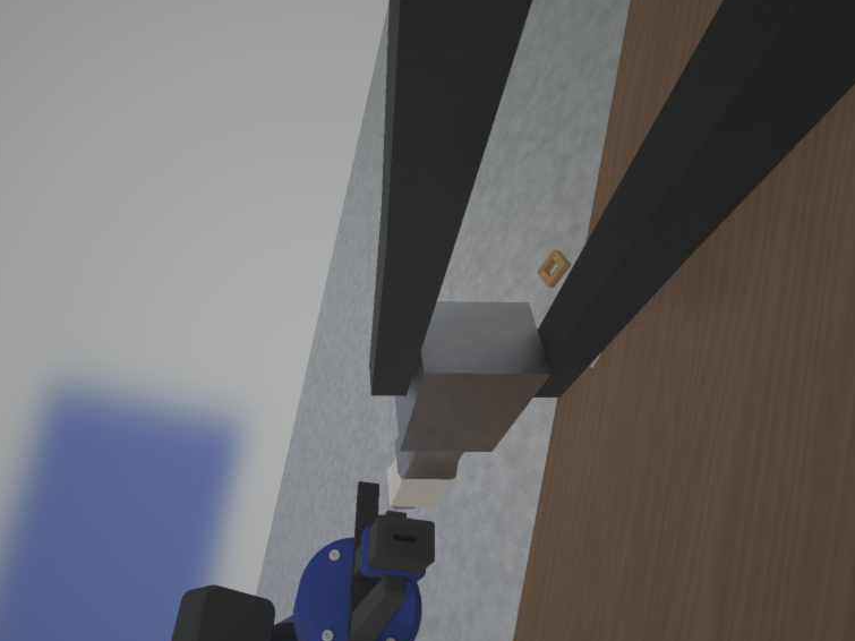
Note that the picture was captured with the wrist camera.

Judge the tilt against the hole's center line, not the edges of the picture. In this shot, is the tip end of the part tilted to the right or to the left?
It's tilted to the right.
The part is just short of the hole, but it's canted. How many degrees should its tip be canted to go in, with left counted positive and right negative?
+4°
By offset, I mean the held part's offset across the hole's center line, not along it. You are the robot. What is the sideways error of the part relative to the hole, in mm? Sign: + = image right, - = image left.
-2.8 mm
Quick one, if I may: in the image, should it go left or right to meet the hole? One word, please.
right
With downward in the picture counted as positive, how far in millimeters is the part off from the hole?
-6.0 mm
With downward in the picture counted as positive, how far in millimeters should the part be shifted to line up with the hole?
+6.0 mm
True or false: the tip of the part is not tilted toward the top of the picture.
True
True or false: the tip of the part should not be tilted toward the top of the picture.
False
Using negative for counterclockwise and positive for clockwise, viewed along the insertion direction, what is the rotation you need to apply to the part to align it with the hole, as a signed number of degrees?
+6°
